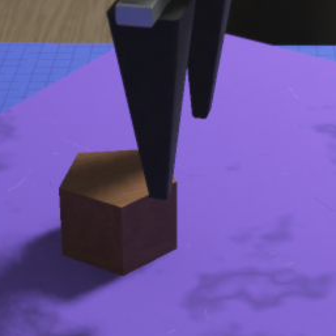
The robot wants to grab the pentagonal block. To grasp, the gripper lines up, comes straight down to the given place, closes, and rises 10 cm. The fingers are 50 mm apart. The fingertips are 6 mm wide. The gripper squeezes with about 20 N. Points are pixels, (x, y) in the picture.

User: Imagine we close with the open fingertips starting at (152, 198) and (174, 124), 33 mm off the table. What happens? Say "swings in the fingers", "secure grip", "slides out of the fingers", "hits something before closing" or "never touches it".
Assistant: never touches it
